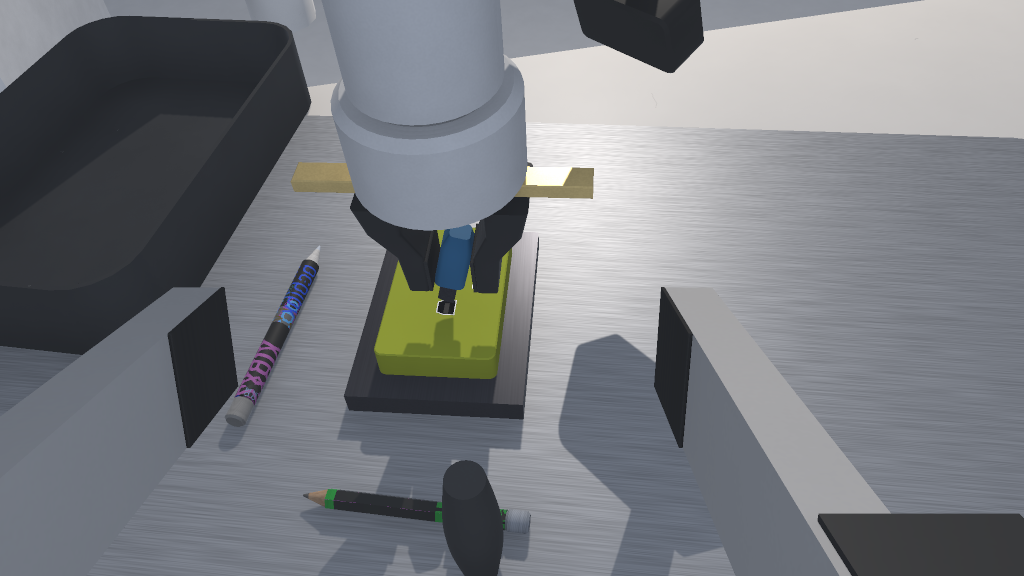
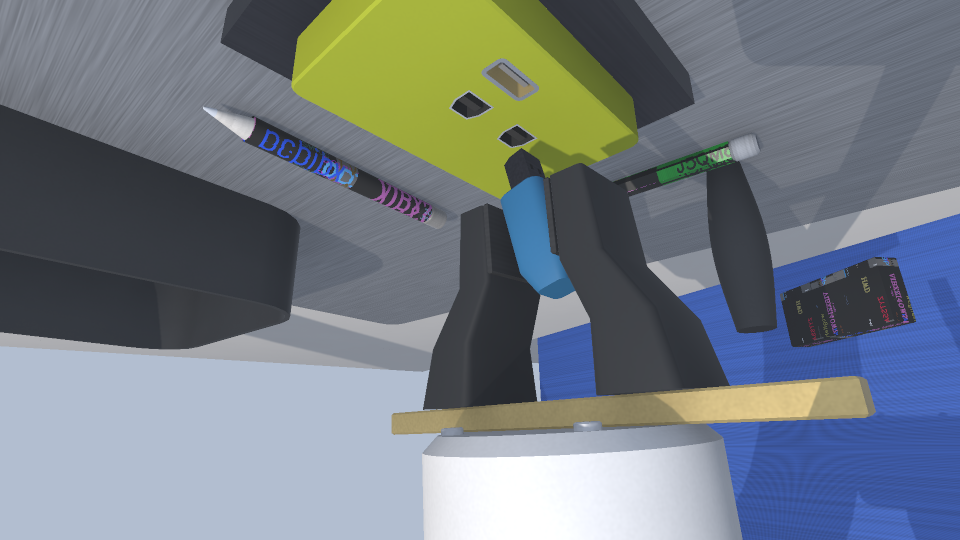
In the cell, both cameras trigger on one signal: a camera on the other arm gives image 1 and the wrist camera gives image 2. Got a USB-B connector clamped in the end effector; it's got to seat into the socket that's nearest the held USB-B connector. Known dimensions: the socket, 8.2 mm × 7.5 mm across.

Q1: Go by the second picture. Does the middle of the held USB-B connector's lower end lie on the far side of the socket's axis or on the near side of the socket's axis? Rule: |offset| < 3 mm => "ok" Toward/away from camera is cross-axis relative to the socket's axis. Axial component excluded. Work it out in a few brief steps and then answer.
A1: The second picture: tip at (520, 161), socket at (515, 137)
The first picture: tip at (446, 295), socket at (446, 307)
Let g be the gap along the axis, d the offset away from the second picture's camera, and s the offset to the right in the second picture
s ≈ 0.9 mm
In the second picture it looks 6.3 mm out along the axis: 0.83 g + 0.56 d = 6.3
In the first picture it looks 5.2 mm out along the axis: 0.67 g - 0.45 d - 0.59 s = 5.2
Solving: g = 8.1 mm, d = -0.7 mm
So: ok
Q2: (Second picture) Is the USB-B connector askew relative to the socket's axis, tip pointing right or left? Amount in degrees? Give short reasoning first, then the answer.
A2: Tip at (520, 161)
30 mm back along its center line: (549, 252)
If it were straight, that would be at (525, 263)
The difference has a component of 23.8 px right
At about 4.03 px/mm, that's 23.8 / 4.03 = 5.9 mm
Its tail end leans asin(5.9 / 30) = 11° that way, so its tip points left
So: left, 11°
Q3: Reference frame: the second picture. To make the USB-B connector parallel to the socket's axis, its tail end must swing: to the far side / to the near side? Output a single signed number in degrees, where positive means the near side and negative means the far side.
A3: -9
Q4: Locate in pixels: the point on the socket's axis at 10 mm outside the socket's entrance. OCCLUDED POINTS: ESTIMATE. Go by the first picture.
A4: (443, 292)
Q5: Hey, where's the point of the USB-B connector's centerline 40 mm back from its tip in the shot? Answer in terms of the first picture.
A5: (460, 230)
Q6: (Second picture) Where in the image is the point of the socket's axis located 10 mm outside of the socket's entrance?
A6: (517, 168)
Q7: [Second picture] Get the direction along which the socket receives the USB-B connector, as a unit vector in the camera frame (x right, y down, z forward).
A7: [-0.02, -0.94, 0.33]
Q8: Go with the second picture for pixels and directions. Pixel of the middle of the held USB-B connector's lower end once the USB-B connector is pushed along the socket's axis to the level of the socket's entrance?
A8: (518, 135)
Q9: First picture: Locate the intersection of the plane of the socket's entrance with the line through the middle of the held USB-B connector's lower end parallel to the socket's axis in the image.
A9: (448, 307)
